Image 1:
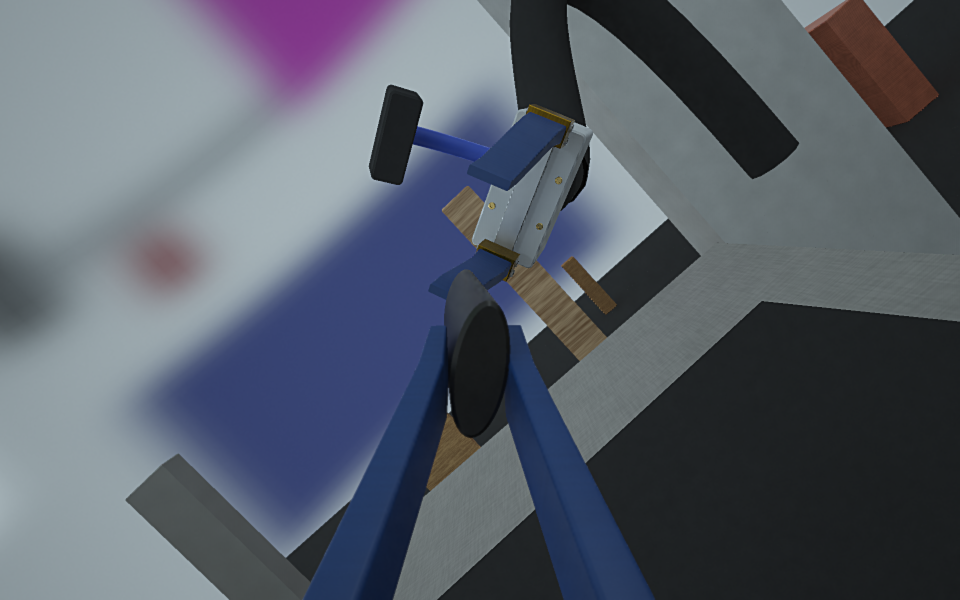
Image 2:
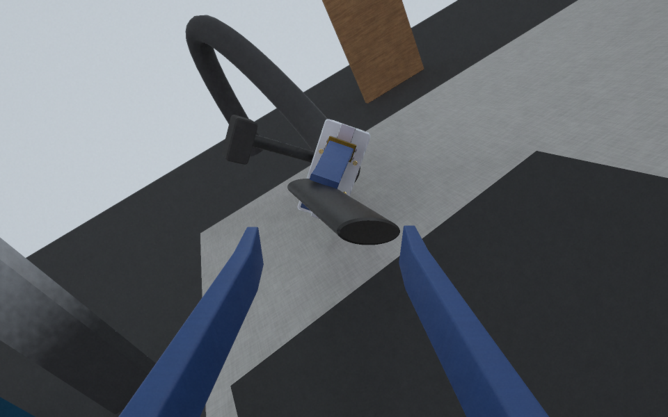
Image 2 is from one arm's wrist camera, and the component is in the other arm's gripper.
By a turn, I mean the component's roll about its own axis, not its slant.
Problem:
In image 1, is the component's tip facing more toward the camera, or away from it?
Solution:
Away

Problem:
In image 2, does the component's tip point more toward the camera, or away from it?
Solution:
Toward

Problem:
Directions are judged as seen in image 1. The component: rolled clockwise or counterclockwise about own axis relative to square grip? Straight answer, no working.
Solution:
Clockwise

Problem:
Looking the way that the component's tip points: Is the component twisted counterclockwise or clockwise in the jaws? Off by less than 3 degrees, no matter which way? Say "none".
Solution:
Clockwise

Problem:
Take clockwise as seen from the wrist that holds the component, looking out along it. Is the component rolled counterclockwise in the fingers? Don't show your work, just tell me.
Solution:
No
